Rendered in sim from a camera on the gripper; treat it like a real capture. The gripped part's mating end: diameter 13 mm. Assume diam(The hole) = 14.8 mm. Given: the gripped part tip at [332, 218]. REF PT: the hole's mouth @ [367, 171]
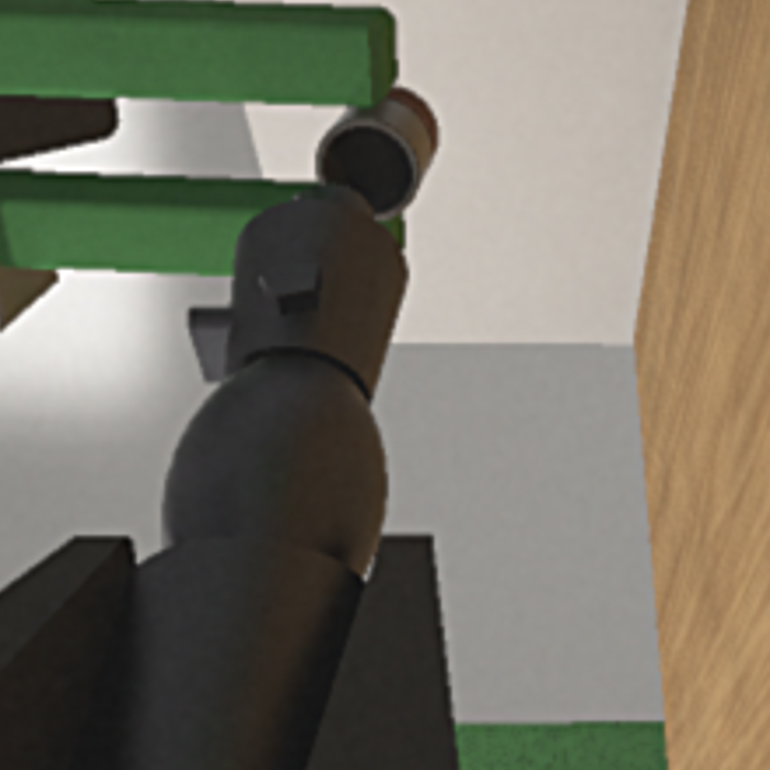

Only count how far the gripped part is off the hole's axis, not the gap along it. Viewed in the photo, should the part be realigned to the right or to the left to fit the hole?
Right

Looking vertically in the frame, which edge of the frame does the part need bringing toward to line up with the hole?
The top edge

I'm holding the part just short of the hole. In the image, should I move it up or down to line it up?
up

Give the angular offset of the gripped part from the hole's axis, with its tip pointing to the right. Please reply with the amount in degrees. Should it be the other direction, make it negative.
-4

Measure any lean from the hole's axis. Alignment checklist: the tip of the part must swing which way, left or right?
right

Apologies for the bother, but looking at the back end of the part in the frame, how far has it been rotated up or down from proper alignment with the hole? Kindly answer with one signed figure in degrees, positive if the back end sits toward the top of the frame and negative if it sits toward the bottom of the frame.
-17°

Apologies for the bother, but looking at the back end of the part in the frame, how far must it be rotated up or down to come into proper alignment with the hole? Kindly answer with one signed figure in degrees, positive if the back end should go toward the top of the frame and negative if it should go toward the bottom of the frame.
+17°

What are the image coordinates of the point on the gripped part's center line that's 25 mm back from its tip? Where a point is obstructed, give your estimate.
[309, 336]

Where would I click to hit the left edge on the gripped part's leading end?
[290, 219]

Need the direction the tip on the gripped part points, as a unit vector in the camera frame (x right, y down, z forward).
[-0.02, -0.73, 0.68]

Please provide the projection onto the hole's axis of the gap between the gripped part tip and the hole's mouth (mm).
17.4

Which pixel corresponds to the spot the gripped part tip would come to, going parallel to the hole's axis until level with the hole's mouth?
[356, 181]
